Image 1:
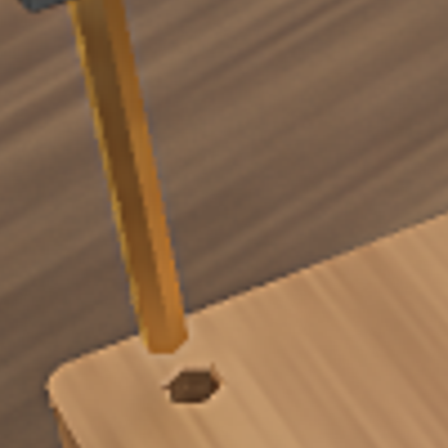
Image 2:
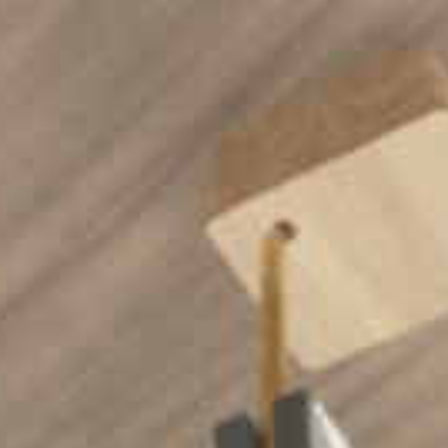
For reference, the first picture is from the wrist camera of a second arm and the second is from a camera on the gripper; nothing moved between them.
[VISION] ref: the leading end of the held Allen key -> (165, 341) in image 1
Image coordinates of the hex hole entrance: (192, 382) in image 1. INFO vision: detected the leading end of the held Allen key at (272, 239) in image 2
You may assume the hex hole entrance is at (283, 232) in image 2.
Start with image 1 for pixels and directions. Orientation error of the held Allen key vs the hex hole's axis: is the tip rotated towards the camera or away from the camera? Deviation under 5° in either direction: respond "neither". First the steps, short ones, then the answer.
Tip at (165, 341)
30 mm back along its center line: (105, 50)
If it were straight, that would be at (105, 50)
The difference has a component of 0.0 px away from the camera
At about 7.44 px/mm, that's 0.0 / 7.44 = 0.0 mm
Its back end leans asin(0.0 / 30) = 0° that way
Final answer: neither
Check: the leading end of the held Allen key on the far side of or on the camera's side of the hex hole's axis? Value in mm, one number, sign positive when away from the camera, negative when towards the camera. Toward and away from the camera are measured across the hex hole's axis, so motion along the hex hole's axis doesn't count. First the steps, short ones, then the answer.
Image 1: tip at (165, 341), hex hole at (192, 382)
Image 2: tip at (272, 239), hex hole at (283, 232)
Let g be the gap along the axis, d the offset away from image 1's camera, and s the offset to the right in image 1
s ≈ -1.5 mm
In image 1 it looks 3.9 mm out along the axis: 0.73 g + 0.68 d = 3.9
In image 2 it looks 1.0 mm out along the axis: 0.59 g - 0.79 d - 0.18 s = 1.0
Solving: g = 3.7 mm, d = 1.8 mm
Final answer: 1.8
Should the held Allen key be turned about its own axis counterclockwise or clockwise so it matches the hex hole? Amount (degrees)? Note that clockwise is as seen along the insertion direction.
Unclear from this view: somewhere between 12° clockwise and 20° counterclockwise. A closer look or another angle would help.
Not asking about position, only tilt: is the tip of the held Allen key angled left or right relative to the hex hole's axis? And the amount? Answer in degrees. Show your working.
Tip at (165, 341)
30 mm back along its center line: (105, 50)
If it were straight, that would be at (105, 50)
The difference has a component of 0.0 px right
At about 13.21 px/mm, that's 0.0 / 13.21 = 0.0 mm
Its back end leans asin(0.0 / 30) = 0° that way
Final answer: 0°
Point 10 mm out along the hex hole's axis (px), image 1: (174, 296)
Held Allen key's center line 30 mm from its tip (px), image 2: (273, 370)
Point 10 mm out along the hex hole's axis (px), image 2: (284, 269)
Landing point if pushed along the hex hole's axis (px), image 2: (272, 225)
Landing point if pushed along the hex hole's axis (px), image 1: (171, 372)
